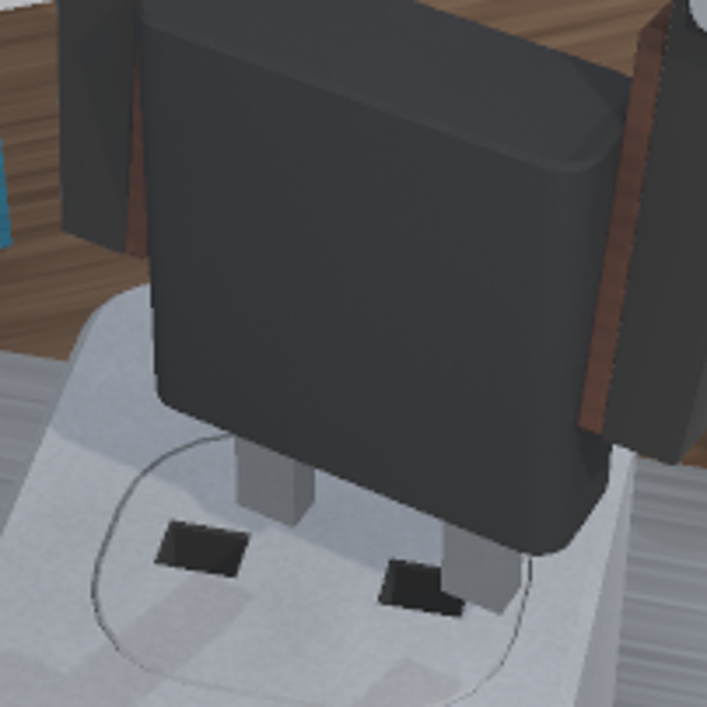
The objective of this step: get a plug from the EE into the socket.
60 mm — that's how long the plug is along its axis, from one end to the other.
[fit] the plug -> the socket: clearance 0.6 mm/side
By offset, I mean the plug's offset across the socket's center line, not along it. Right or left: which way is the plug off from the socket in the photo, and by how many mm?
Right, 6.1 mm
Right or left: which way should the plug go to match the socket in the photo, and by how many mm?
Left, 6.1 mm
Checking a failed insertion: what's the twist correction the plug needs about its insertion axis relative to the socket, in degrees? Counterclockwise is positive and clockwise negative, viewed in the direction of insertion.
16.0°
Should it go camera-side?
No.
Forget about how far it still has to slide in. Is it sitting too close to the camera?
Yes
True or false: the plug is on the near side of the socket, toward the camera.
True
